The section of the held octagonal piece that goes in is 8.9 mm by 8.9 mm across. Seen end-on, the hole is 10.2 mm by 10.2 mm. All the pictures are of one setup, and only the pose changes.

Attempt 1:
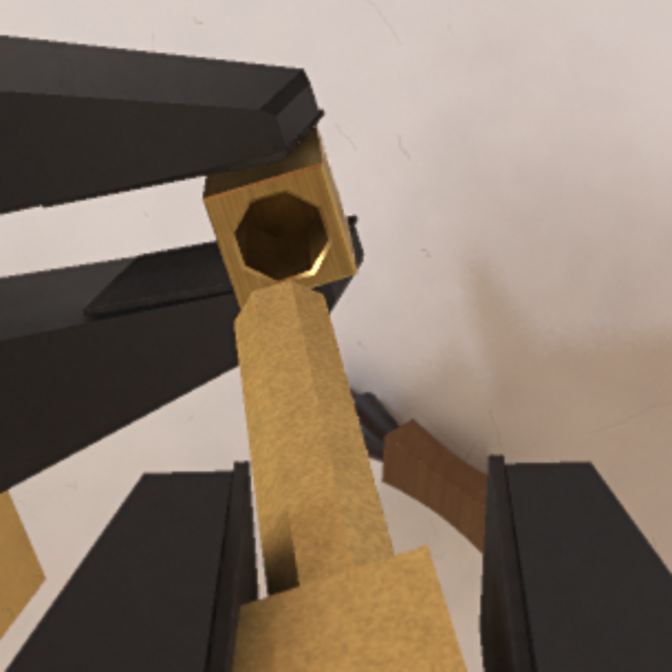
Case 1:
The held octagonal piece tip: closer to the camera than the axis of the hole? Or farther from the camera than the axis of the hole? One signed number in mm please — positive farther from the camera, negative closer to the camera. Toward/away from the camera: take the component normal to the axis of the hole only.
-0.3
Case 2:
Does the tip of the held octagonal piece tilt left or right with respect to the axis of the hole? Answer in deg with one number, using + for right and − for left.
-4
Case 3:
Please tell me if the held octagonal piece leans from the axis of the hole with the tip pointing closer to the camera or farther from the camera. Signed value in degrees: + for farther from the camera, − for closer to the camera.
-6
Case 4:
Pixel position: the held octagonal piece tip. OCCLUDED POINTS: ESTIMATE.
[283, 321]

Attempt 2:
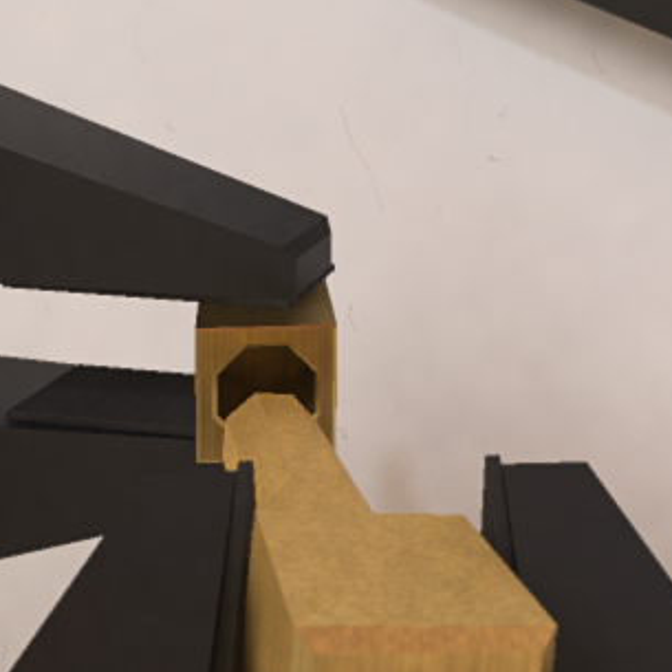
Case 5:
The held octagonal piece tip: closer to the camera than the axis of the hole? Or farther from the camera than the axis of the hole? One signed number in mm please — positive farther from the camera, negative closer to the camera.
1.8
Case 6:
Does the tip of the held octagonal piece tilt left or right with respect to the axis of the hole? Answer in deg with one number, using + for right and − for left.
-6
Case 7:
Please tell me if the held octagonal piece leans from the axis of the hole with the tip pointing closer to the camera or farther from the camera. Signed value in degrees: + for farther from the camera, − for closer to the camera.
7
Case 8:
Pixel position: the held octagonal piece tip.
[268, 437]

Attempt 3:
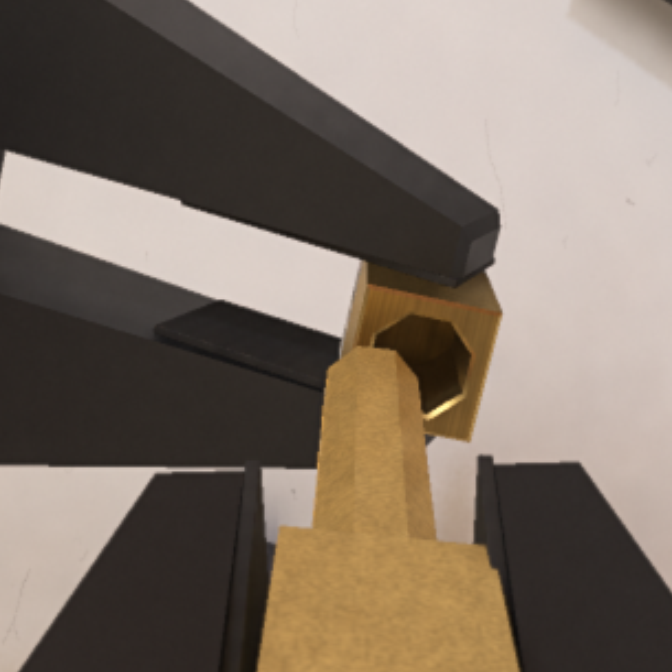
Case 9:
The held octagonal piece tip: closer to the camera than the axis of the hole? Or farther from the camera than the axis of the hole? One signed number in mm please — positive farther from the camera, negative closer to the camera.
0.0
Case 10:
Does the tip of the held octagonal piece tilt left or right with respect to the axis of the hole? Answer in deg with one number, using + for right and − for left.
0
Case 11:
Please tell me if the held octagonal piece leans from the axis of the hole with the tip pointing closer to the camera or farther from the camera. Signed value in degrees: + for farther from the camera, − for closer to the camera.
-1
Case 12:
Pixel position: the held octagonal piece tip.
[370, 388]

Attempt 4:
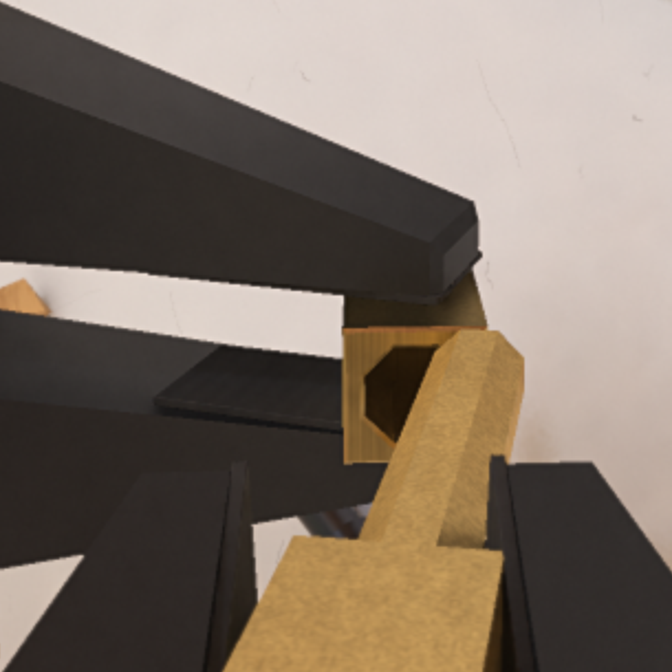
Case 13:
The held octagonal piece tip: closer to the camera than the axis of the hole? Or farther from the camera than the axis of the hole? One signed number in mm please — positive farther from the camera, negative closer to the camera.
-2.2
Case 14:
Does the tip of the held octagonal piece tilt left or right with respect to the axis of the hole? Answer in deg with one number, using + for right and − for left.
12
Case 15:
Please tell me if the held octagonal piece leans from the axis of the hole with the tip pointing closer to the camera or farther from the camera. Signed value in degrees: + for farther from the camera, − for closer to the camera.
2
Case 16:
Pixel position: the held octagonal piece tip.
[480, 370]

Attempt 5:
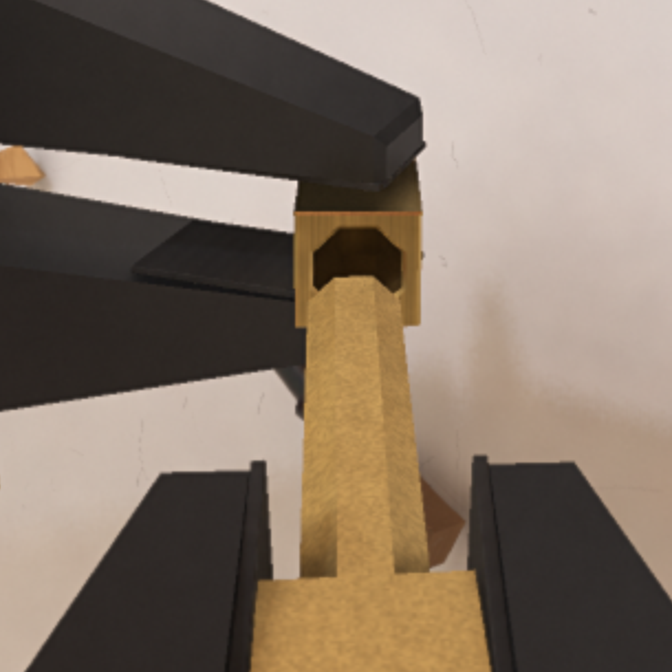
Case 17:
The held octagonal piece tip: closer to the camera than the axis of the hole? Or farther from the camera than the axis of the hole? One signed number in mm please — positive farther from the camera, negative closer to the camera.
-4.5
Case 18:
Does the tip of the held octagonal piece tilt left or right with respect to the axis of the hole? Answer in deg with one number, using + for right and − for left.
-2
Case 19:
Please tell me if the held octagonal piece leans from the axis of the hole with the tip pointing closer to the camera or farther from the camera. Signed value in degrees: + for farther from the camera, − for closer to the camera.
-3
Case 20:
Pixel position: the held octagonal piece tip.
[354, 314]

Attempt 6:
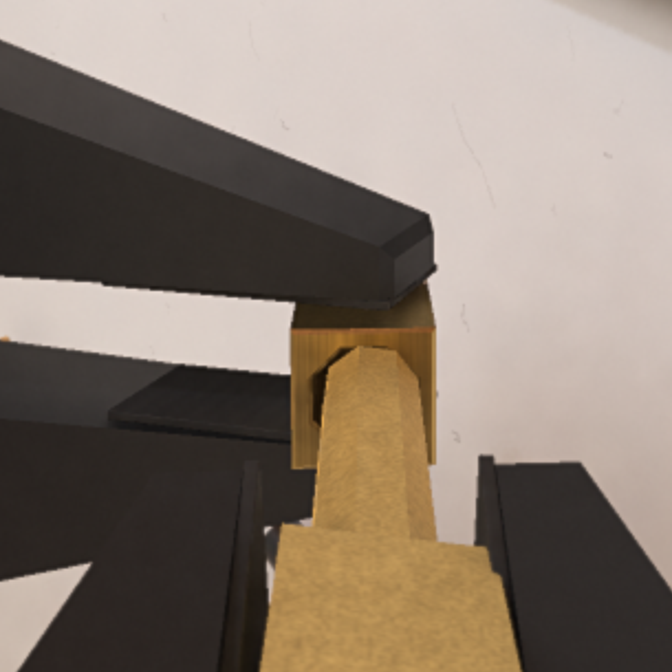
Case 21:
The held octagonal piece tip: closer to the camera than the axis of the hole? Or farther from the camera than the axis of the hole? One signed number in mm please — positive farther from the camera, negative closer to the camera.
-1.3
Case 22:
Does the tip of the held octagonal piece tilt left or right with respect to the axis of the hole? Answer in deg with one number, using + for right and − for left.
0
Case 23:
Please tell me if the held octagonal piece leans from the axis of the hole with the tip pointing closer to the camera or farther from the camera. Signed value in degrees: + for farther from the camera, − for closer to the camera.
0
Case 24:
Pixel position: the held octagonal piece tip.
[370, 388]

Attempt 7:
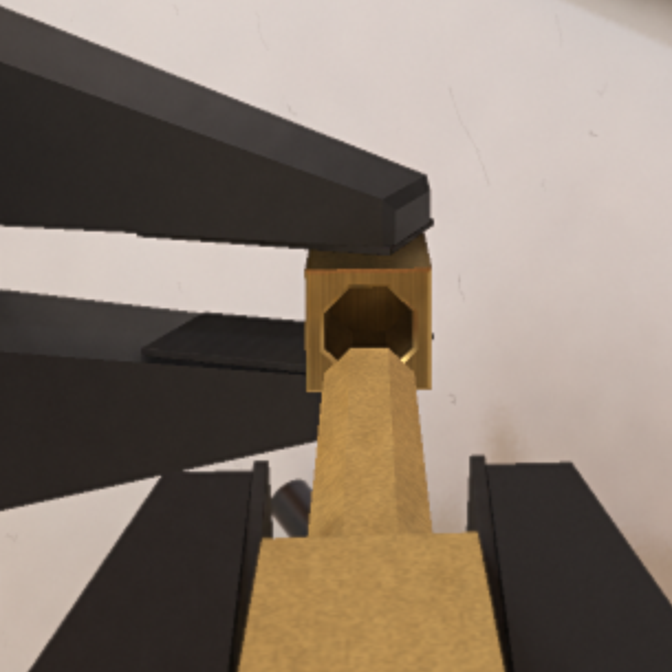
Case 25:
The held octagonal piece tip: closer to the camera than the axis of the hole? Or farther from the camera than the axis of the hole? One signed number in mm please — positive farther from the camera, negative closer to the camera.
0.0
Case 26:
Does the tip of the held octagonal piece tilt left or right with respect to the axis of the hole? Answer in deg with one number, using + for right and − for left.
0
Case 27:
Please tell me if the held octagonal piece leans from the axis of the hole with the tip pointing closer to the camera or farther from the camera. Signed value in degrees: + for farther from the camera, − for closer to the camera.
0
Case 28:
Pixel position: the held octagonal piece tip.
[369, 388]
